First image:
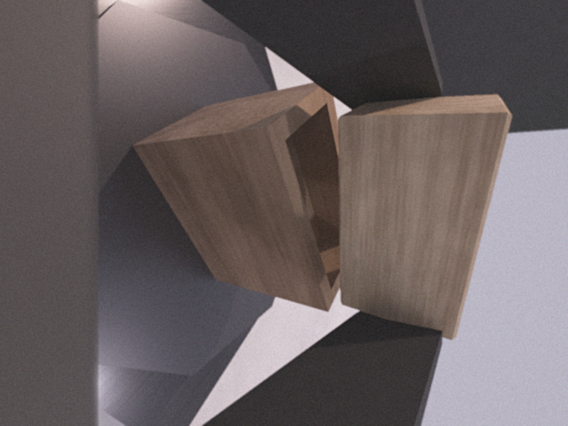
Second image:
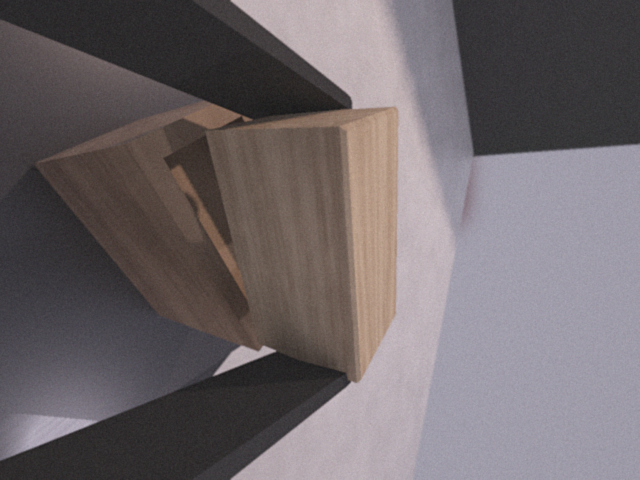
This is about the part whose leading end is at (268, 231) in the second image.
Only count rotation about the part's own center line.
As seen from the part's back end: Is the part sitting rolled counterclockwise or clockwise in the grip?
counterclockwise

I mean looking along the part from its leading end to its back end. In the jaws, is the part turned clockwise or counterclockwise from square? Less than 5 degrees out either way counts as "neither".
clockwise

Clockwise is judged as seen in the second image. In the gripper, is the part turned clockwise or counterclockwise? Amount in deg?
counterclockwise, 26 degrees

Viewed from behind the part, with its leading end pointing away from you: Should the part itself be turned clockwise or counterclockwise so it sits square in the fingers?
clockwise
